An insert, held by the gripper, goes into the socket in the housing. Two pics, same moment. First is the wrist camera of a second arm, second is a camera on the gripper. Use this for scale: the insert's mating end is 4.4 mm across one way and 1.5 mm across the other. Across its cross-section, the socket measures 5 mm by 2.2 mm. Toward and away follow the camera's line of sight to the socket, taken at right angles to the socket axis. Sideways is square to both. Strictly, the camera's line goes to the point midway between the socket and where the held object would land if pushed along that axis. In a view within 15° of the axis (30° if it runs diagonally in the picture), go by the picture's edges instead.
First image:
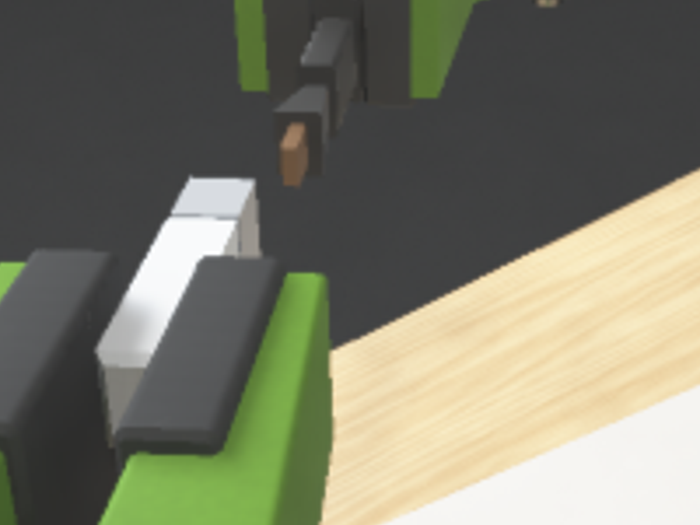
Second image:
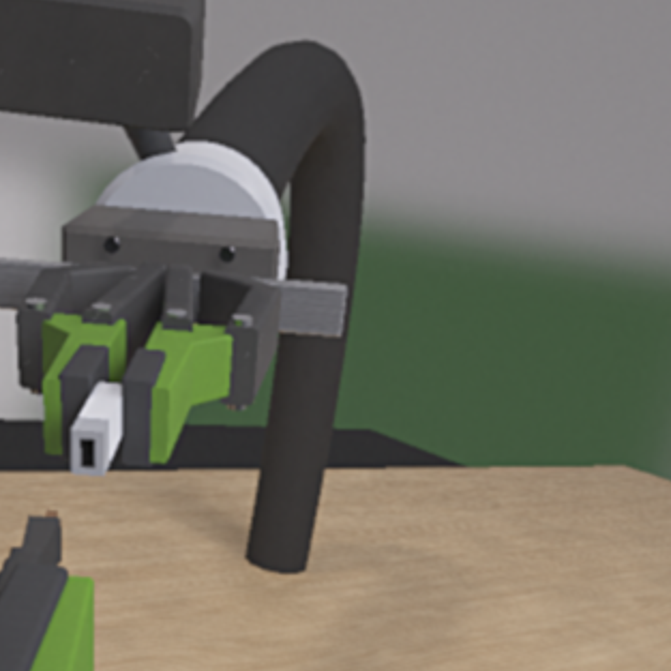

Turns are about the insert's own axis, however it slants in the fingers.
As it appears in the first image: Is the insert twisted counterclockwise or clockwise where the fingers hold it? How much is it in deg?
0.0°
